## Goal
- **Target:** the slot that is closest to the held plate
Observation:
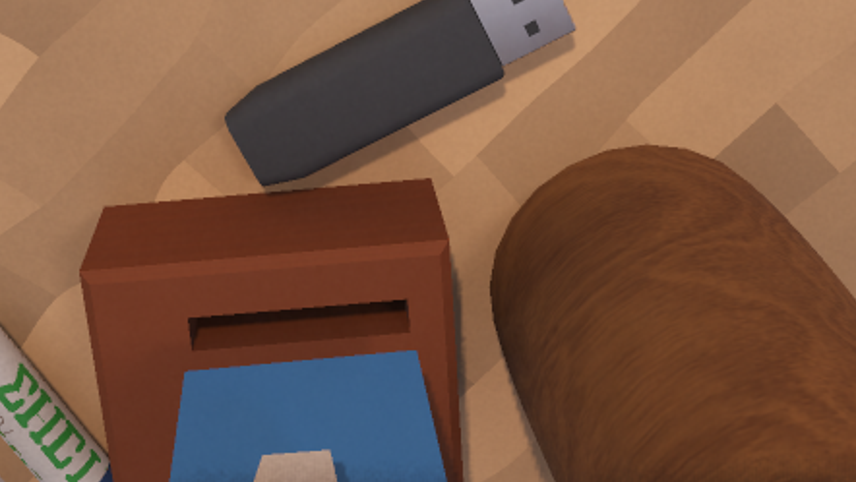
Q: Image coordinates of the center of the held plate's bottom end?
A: [302, 373]

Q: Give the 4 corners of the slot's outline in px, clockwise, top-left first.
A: [187, 318], [407, 299], [410, 332], [192, 351]

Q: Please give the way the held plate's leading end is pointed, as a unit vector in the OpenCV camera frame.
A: [-0.02, -0.30, 0.95]

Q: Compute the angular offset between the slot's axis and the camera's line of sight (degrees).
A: 28°

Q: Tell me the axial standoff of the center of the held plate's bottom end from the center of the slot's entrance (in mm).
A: 15.3 mm

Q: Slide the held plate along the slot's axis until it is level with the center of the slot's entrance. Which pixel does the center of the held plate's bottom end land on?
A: [301, 317]

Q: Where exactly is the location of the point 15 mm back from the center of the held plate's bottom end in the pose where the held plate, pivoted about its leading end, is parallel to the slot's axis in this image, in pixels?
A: [302, 441]

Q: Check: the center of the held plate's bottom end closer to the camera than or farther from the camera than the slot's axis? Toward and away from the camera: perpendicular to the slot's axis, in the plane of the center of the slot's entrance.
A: closer

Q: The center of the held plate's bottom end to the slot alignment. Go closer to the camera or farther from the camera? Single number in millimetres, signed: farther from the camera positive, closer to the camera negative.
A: +1.3

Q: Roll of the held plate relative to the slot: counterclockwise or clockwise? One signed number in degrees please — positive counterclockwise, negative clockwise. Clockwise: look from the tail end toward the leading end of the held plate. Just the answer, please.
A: 0

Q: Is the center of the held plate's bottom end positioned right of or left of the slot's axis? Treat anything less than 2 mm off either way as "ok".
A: ok
